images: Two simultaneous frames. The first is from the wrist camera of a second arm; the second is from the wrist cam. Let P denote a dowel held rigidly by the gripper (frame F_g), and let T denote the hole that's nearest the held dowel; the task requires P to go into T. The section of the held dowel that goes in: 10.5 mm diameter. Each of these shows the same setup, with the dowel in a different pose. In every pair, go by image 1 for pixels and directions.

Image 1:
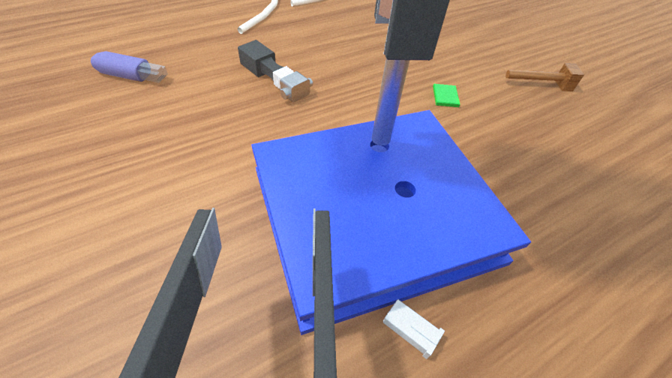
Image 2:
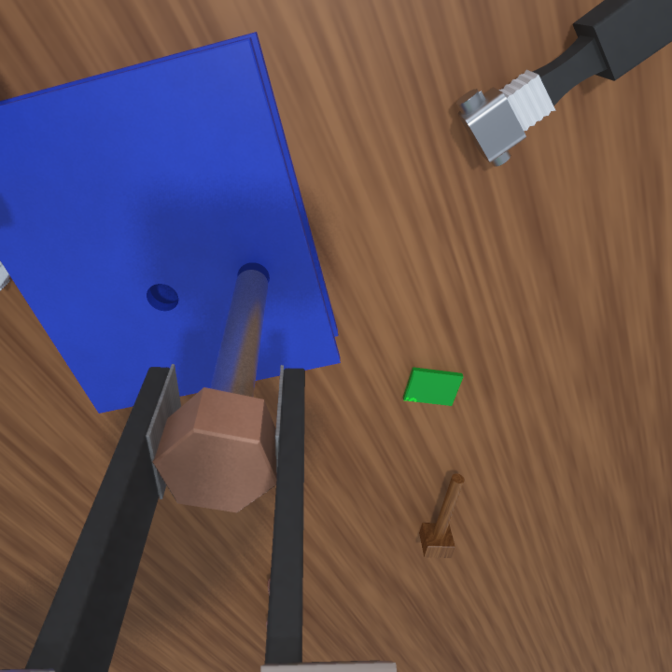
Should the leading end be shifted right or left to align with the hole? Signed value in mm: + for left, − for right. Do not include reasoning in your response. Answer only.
0
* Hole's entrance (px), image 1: (379, 145)
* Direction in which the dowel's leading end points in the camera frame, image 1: [-0.06, 0.62, 0.78]

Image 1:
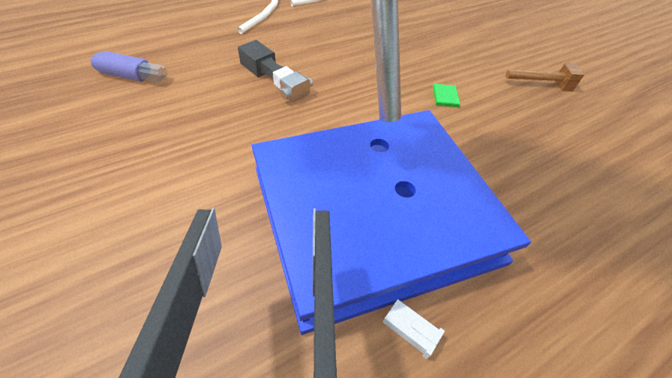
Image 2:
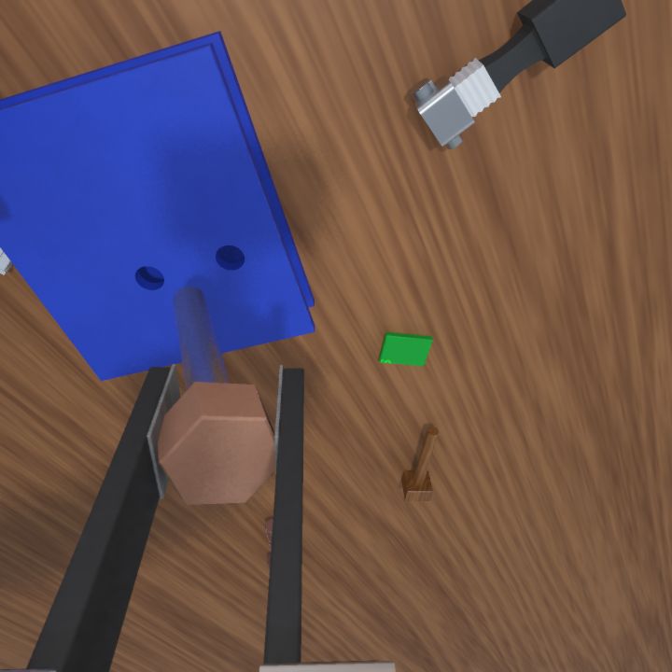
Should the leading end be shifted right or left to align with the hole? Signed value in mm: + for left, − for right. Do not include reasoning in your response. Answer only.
2
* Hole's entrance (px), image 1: (379, 145)
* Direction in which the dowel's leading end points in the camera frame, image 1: [0.14, 0.80, 0.58]

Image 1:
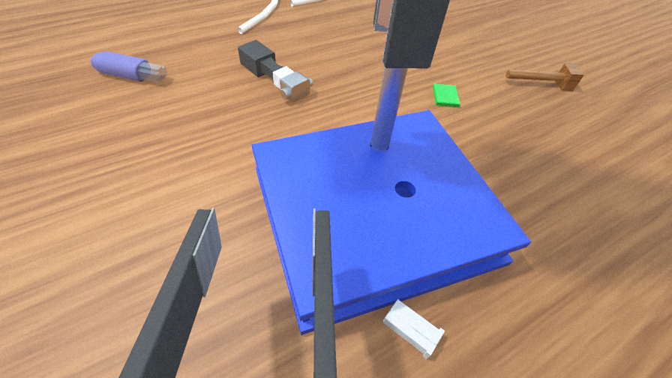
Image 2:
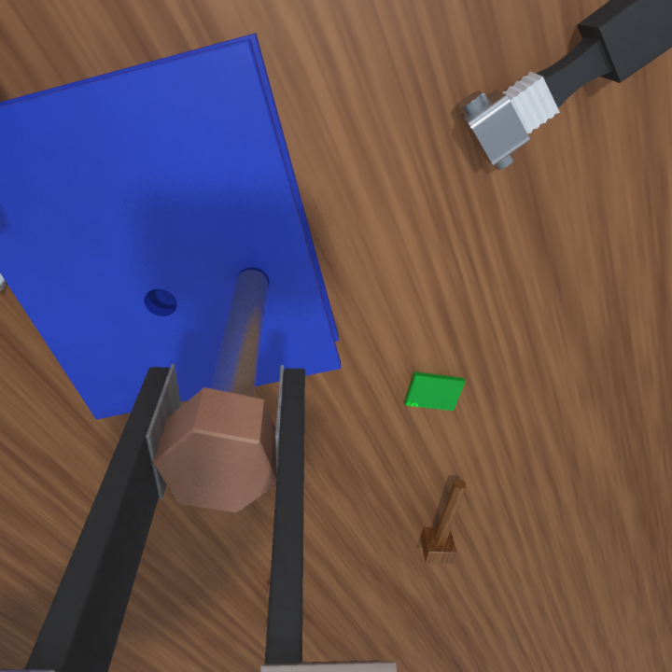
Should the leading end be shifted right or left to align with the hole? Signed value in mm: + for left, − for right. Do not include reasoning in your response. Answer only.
0
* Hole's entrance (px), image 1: (379, 145)
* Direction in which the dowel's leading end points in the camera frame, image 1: [-0.06, 0.62, 0.78]
